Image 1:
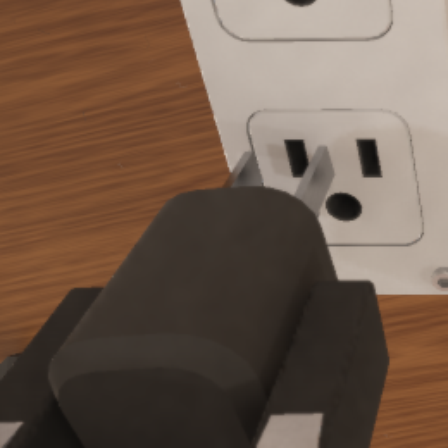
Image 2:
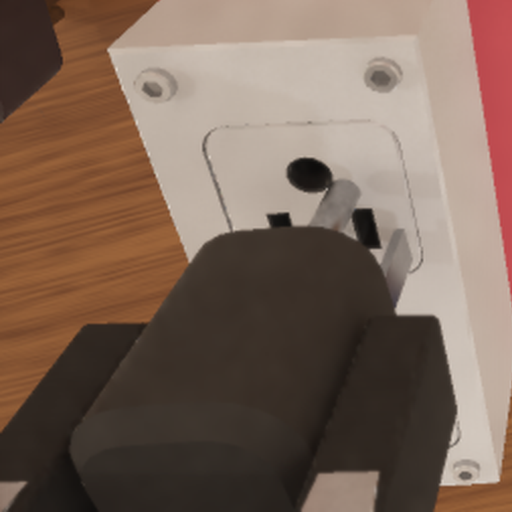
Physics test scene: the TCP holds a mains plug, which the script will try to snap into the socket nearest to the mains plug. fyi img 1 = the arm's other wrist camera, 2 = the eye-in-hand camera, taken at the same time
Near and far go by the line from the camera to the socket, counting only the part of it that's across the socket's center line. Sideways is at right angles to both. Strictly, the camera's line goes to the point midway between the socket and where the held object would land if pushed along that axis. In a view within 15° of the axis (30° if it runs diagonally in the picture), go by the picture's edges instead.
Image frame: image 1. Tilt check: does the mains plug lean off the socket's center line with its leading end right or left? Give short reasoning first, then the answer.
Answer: Leading end at (298, 184)
30 mm back along its center line: (229, 325)
If it were straight, that would be at (221, 323)
The difference has a component of 8.4 px right
At about 7.43 px/mm, that's 8.4 / 7.43 = 1.1 mm
Its rear end leans asin(1.1 / 30) = 2° that way, so its leading end points left
Final answer: Left

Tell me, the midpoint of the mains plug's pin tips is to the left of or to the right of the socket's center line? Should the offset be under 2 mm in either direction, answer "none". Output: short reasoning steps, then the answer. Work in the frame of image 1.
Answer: Leading end at (298, 184), socket at (338, 181)
Gap along the axis ≈ 2.4 mm
Pushed straight in, it lands at (303, 176)
Its miss has a component of 33.6 px left
Scale that way ≈ 5.69 px/mm
Offset = 33.6 / 5.69 = 5.9 mm
Final answer: Left

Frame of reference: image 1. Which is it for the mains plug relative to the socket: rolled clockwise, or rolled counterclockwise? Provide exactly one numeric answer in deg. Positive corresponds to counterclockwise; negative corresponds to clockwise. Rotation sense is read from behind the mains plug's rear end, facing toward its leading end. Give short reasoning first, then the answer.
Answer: Across its leading end, its midline runs from (258, 187) to (338, 181)
Matched to the socket, that would run from (258, 186) to (338, 183)
So it's rolled about 3° counterclockwise
Final answer: 3
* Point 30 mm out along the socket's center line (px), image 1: (273, 316)
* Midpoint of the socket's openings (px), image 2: (317, 205)
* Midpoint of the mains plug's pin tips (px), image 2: (355, 220)
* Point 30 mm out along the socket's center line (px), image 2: (240, 368)
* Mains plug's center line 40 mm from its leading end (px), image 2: (241, 464)
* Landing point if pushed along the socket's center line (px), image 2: (359, 209)
